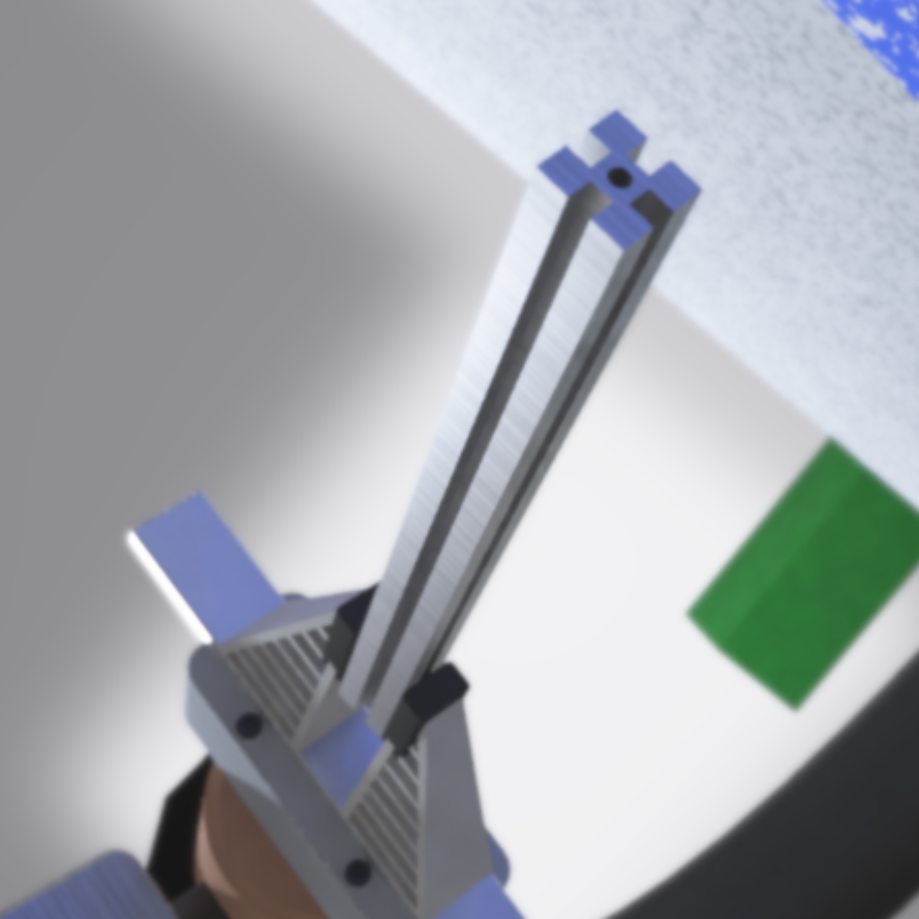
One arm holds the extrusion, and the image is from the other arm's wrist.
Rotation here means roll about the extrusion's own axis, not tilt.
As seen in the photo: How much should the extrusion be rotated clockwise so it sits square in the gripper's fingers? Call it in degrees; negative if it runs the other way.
6
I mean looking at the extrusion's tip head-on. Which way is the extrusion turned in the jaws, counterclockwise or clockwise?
Counterclockwise
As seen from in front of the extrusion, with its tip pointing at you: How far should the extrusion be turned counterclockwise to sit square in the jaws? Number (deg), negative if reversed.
-6
